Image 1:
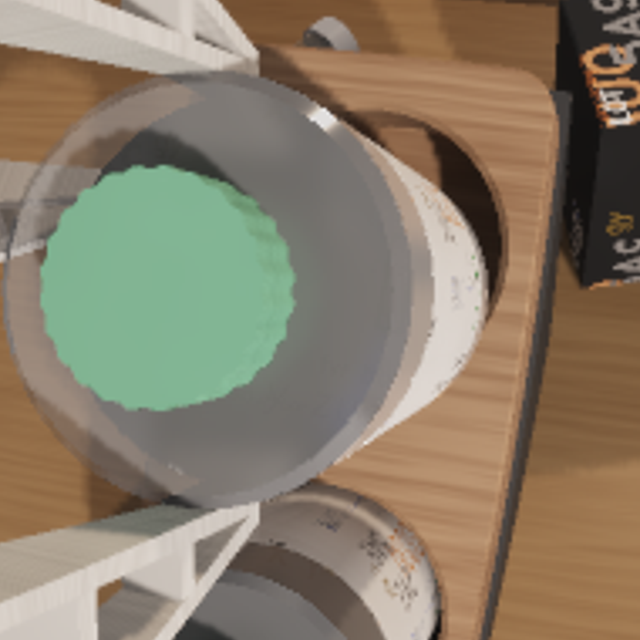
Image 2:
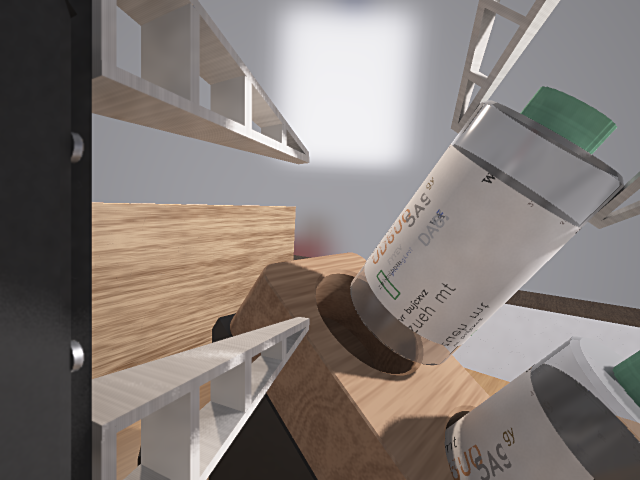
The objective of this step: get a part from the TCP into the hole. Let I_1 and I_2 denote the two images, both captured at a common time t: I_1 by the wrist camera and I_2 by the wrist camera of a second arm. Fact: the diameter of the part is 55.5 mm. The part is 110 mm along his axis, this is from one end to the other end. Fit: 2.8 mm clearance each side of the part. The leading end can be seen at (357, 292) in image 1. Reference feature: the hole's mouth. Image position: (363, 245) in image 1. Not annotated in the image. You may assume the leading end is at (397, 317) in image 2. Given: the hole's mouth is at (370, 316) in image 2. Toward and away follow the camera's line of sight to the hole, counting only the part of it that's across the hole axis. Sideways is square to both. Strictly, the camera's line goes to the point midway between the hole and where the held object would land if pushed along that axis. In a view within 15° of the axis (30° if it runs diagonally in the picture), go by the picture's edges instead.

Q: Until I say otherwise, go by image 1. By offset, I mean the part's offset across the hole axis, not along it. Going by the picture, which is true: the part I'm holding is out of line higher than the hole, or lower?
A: lower
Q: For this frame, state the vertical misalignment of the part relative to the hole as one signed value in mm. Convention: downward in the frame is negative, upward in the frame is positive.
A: -10 mm
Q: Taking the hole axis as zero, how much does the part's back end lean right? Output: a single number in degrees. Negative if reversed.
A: 0
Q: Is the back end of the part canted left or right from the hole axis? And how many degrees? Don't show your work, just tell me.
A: 0 deg
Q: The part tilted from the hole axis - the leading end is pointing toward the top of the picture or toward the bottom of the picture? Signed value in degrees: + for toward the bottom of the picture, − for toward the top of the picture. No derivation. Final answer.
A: 3
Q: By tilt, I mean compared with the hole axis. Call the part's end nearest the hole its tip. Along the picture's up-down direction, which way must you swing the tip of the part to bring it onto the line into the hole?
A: Upward
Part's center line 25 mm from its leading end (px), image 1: (329, 291)
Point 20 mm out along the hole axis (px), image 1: (342, 245)
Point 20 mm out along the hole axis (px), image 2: (394, 289)
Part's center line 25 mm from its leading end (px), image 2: (429, 280)
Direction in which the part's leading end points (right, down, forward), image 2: [-0.47, 0.77, 0.43]
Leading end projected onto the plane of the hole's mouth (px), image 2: (385, 330)
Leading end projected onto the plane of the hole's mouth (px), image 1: (368, 290)
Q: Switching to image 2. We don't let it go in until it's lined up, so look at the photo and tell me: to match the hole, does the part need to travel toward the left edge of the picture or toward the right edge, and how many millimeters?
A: Toward the left edge, 10 mm
